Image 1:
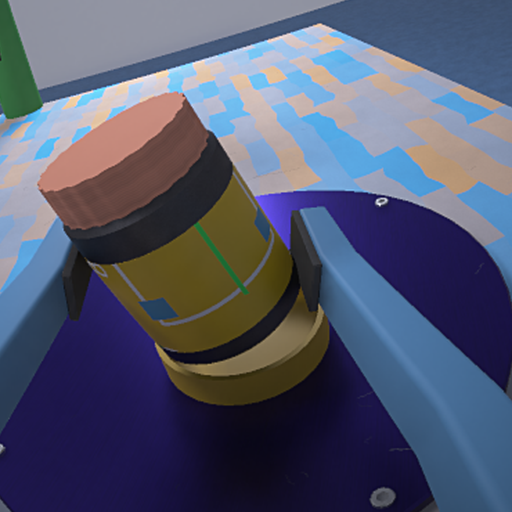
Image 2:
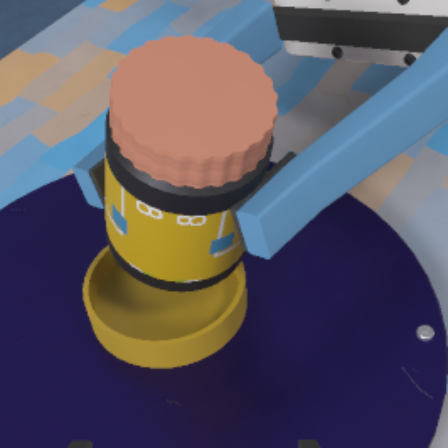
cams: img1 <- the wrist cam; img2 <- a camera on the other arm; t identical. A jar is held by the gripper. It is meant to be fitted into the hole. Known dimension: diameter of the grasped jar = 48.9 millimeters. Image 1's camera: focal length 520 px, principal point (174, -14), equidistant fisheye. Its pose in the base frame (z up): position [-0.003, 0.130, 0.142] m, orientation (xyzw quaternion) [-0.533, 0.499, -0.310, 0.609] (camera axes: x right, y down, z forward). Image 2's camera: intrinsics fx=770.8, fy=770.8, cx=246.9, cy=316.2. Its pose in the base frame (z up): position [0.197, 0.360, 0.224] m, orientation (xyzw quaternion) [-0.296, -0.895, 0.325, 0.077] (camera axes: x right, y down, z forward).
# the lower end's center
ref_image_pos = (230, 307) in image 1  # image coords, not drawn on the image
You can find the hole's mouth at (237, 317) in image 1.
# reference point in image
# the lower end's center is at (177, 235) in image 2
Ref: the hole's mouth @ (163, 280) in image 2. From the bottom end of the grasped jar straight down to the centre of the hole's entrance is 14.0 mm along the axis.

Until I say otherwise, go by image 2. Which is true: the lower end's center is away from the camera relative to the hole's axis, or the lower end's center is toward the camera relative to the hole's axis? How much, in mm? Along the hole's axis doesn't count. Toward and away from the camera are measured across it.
away, 6.9 mm

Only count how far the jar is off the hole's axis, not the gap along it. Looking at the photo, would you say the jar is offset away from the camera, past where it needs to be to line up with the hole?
Yes

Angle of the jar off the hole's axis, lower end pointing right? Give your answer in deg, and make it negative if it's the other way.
-10

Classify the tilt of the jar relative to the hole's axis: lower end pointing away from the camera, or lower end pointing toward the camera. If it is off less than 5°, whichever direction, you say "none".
away

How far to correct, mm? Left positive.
7.6 mm

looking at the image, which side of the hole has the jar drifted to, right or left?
right

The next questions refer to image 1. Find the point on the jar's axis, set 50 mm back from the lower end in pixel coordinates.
(142, 187)

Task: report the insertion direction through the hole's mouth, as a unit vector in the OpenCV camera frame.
[0.28, 0.96, 0.07]

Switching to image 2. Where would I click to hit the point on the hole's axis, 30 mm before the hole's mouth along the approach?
(151, 219)

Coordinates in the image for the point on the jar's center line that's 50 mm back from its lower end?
(189, 135)

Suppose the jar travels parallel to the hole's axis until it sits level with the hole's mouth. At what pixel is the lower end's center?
(182, 262)

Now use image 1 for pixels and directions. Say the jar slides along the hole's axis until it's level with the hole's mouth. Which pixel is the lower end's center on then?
(240, 337)

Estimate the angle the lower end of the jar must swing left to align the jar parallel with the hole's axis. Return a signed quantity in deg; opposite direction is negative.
15
